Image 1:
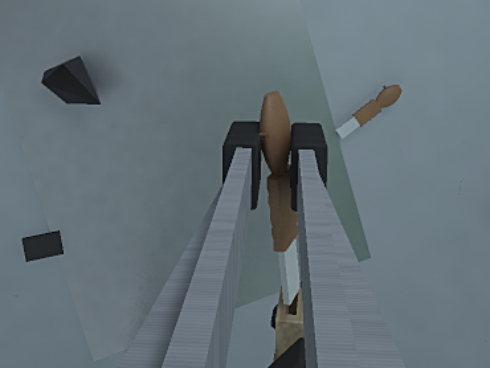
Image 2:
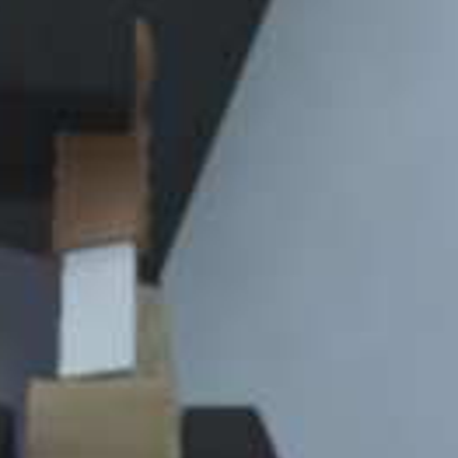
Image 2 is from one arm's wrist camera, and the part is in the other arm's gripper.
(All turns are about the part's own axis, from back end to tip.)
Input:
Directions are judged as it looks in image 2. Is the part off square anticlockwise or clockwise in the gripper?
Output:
Anticlockwise
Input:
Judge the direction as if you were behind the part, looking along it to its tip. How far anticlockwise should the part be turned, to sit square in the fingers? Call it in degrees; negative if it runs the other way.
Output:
23
